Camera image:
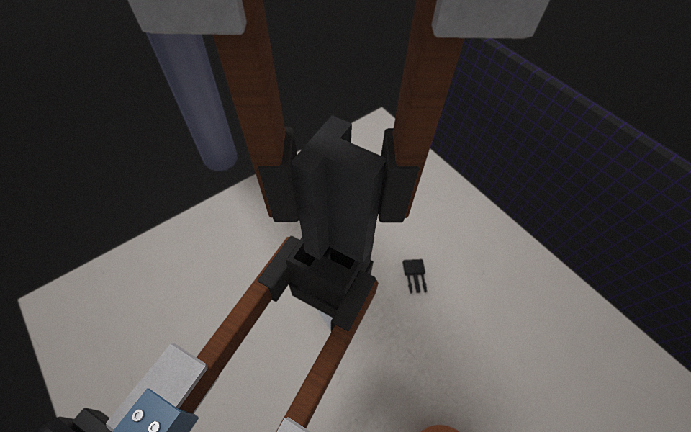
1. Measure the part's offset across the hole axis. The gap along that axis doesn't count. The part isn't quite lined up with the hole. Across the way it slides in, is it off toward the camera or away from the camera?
toward
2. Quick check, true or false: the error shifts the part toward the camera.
True
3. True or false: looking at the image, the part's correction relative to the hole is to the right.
False
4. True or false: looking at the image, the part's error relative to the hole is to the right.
True
